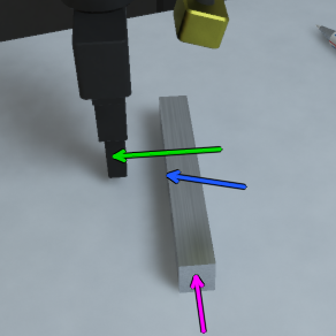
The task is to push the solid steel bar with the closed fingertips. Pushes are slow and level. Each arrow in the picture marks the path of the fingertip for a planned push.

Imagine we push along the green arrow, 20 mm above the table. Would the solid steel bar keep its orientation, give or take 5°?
No
